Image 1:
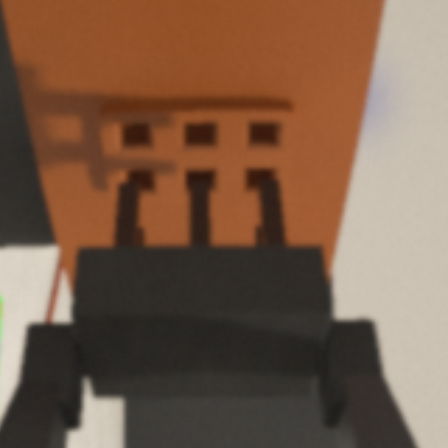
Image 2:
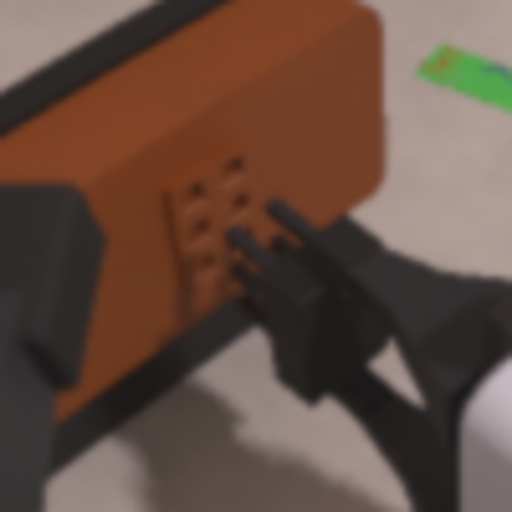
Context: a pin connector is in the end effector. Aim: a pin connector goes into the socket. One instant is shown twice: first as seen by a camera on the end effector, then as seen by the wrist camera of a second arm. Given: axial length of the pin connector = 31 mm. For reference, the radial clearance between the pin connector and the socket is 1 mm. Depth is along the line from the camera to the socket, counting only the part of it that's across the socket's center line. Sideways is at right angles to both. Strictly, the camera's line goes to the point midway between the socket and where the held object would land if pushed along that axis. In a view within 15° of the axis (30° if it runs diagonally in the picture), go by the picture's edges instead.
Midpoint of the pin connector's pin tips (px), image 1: [199, 210]
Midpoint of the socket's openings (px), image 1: [199, 159]
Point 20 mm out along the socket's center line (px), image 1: [199, 237]
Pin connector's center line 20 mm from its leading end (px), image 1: [200, 301]
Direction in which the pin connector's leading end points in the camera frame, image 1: [-0.01, -0.84, 0.54]
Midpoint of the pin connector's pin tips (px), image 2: [255, 254]
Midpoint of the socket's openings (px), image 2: [219, 220]
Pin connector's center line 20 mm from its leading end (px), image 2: [313, 301]
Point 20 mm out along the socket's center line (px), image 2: [274, 265]
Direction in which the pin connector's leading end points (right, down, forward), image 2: [-0.76, -0.51, 0.41]
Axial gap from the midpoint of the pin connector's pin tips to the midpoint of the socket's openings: 14.4 mm
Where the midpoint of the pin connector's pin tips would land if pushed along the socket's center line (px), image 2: [216, 222]
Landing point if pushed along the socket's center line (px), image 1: [198, 156]

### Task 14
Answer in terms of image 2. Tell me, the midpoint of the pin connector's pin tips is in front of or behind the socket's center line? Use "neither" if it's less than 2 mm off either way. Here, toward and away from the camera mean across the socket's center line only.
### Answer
neither

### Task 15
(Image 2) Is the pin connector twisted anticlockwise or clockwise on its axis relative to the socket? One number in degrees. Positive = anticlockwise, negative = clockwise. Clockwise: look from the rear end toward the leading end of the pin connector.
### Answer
0

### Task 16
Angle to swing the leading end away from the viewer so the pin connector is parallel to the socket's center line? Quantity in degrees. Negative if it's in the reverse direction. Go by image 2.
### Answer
0
